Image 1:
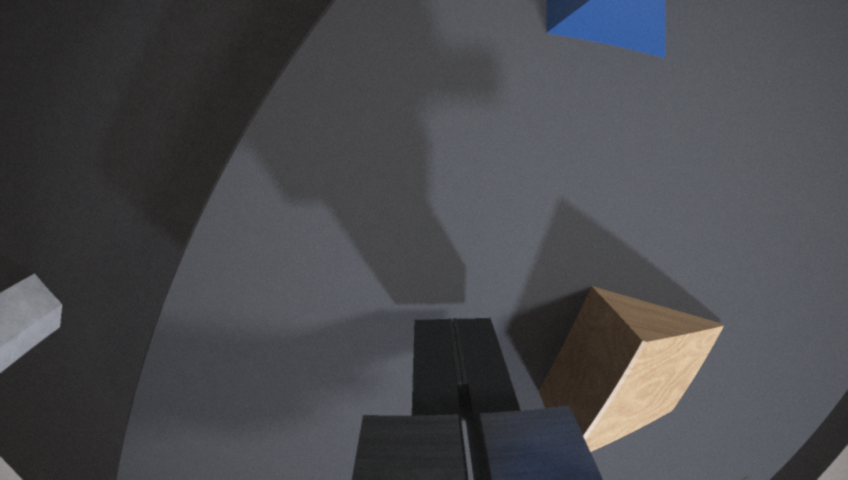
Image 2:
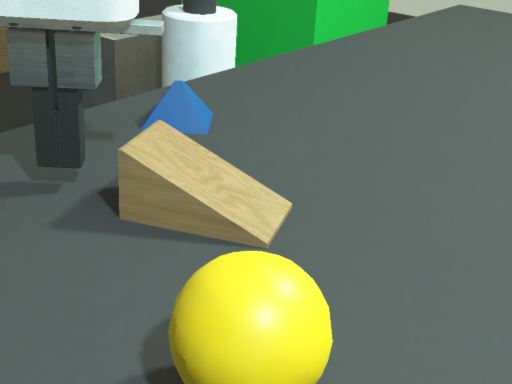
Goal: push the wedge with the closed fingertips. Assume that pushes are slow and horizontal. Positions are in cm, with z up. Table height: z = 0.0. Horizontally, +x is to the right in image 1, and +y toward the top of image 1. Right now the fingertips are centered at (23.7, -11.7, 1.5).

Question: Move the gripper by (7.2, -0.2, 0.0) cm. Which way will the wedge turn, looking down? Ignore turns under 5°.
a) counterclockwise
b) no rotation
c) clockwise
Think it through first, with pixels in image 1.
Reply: The push goes from (452, 335) to (629, 330).
In image 1, it goes mostly right.
The center of mass is at (633, 371).
The push's line passes above the center of mass.
Pushing right, above the center of mass, turns it clockwise.
Answer: c
